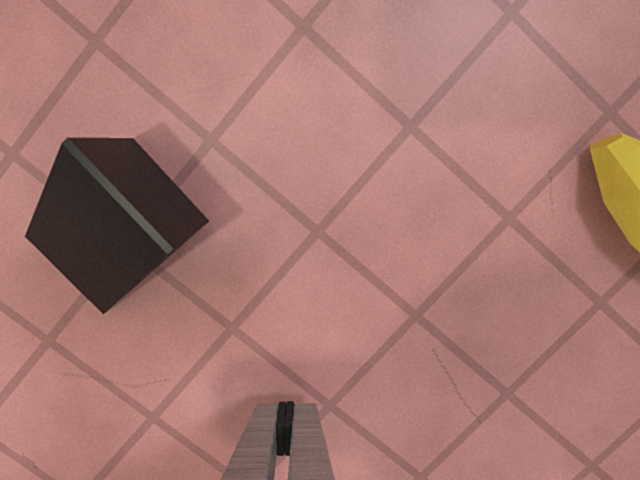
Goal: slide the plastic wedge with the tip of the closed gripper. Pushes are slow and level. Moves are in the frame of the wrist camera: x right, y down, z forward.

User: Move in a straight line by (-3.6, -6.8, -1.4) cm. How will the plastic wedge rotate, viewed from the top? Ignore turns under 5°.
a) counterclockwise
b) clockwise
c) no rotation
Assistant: a

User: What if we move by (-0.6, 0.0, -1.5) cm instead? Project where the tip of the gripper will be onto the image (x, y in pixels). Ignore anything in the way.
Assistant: (263, 433)

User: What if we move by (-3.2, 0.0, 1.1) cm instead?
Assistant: (198, 404)

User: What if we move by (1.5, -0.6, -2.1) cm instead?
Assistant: (334, 418)

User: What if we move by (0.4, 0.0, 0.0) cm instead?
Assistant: (299, 415)
